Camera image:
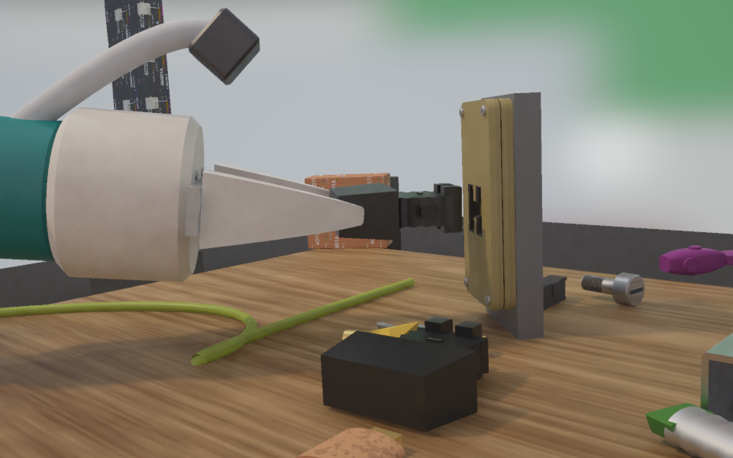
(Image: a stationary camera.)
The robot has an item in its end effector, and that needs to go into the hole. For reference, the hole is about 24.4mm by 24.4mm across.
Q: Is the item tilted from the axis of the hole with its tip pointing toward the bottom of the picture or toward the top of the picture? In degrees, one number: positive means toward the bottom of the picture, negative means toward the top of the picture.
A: 1.3
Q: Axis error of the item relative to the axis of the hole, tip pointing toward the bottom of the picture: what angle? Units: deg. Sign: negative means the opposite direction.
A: 1.3
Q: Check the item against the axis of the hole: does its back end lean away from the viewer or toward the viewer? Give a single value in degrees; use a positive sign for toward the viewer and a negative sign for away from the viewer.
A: 1.3
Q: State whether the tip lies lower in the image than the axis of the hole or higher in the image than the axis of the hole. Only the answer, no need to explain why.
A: Higher
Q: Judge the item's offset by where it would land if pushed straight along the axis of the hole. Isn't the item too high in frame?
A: Yes
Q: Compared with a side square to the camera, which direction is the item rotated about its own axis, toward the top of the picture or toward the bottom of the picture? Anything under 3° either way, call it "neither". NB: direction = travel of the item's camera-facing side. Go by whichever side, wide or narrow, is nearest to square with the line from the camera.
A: Down
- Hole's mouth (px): (474, 209)
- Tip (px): (456, 207)
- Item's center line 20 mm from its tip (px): (419, 208)
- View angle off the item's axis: 75.3°
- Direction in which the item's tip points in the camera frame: [0.99, -0.04, 0.13]
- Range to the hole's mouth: 39.6 cm
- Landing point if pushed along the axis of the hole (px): (474, 205)
